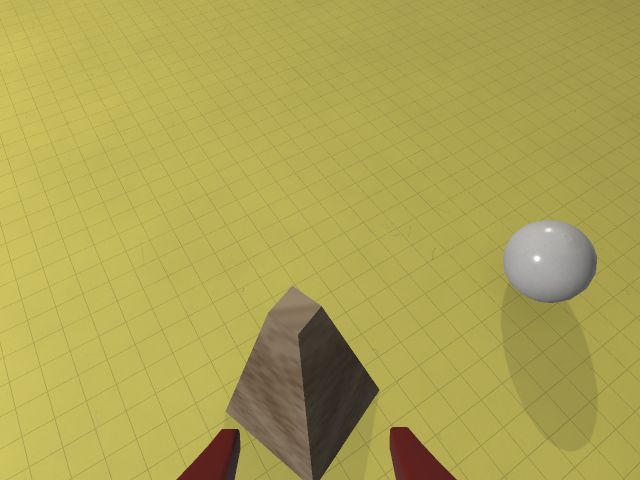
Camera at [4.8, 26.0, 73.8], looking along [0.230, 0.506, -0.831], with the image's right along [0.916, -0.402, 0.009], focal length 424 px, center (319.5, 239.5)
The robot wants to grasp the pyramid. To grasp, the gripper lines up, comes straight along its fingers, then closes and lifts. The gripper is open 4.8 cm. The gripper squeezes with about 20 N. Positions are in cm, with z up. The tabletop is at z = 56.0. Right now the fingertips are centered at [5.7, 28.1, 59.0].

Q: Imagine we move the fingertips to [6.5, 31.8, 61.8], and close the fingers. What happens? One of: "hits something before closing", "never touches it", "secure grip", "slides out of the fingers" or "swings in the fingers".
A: secure grip
